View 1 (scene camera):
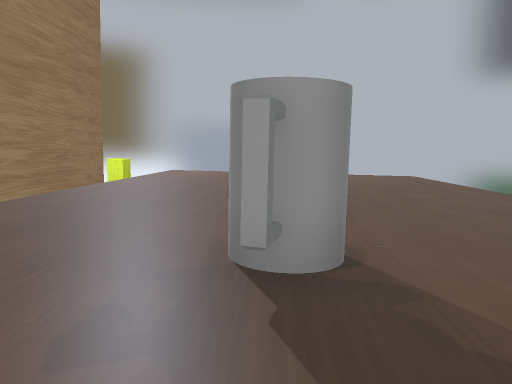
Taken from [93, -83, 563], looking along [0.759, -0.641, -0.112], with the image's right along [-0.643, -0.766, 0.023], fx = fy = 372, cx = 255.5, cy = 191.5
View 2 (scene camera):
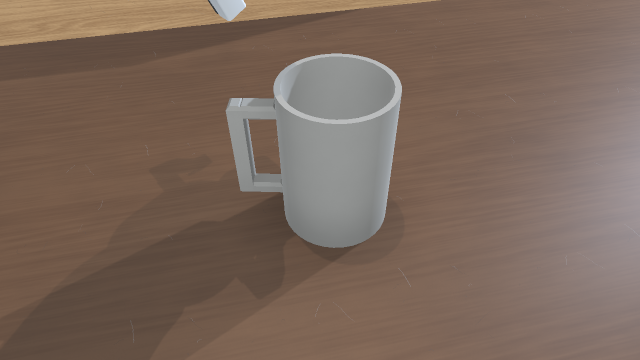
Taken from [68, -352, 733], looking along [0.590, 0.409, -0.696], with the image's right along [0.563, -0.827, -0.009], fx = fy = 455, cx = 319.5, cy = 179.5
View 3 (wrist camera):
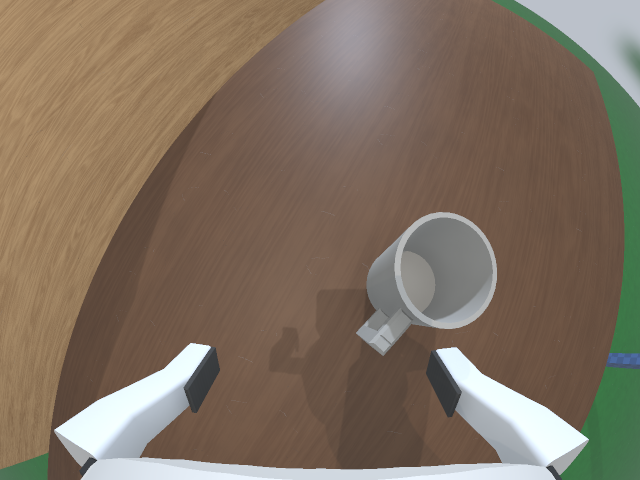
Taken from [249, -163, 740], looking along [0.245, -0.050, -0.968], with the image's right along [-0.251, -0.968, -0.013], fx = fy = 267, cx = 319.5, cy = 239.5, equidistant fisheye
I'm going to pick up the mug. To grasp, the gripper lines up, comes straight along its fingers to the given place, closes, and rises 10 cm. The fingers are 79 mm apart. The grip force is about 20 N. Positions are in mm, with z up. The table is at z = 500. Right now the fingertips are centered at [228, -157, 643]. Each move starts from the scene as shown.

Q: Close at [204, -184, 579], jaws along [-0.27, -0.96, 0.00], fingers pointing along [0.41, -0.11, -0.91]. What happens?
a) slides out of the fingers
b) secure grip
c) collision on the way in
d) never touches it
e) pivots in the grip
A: d

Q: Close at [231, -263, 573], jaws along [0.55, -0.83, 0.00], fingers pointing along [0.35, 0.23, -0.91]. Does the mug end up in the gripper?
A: No.

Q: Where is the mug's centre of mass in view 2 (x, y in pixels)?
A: [325, 160]

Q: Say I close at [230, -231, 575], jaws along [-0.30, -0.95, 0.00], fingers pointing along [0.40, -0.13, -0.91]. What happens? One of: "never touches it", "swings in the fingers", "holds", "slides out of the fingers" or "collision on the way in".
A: holds

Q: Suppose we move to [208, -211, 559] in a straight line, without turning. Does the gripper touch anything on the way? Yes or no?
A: No

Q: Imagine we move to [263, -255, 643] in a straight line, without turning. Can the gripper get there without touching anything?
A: Yes
